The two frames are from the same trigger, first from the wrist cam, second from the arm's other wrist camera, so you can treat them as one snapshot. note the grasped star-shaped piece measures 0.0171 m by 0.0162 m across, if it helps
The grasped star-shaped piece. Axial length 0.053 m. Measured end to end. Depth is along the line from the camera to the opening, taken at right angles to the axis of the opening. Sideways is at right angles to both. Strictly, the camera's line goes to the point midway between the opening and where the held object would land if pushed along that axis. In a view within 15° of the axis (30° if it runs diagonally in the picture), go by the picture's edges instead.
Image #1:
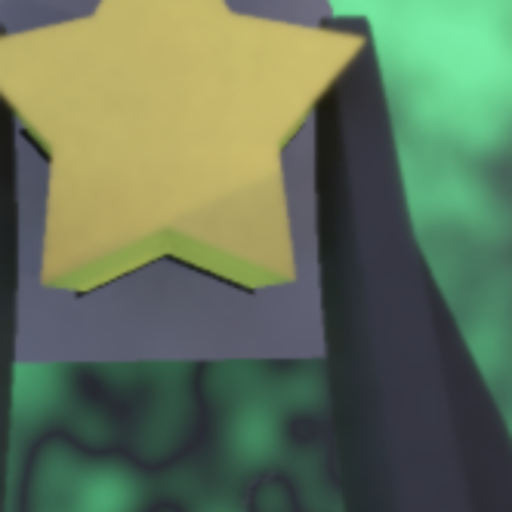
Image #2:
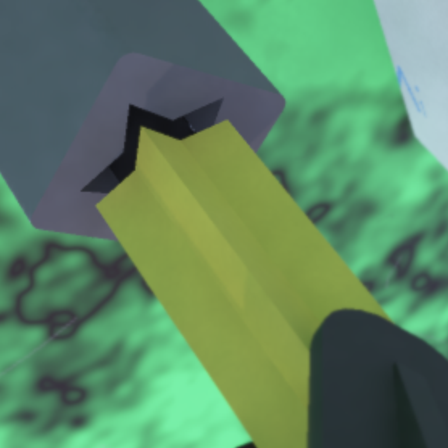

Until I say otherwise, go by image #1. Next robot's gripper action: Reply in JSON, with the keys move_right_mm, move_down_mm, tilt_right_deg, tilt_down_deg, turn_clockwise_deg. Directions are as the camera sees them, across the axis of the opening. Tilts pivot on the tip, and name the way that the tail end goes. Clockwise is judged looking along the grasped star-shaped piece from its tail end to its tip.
{"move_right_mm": -0.2, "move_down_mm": -0.3, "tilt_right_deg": 0, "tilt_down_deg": 0, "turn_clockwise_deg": 0}
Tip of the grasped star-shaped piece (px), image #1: (165, 176)
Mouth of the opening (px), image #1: (162, 174)
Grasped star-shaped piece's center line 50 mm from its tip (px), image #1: (164, 114)
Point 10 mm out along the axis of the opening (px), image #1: (161, 165)
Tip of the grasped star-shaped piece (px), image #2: (170, 177)
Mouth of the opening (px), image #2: (162, 160)
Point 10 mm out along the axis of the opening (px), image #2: (203, 216)
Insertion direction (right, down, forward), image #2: [-0.51, -0.66, 0.56]
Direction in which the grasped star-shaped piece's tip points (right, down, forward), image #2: [-0.51, -0.66, 0.56]
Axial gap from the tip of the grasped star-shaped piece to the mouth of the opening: 3 mm
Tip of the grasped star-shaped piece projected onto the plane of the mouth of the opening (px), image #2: (159, 162)
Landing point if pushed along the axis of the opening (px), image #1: (165, 178)
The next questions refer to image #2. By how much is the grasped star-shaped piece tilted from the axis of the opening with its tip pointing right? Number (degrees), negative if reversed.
0
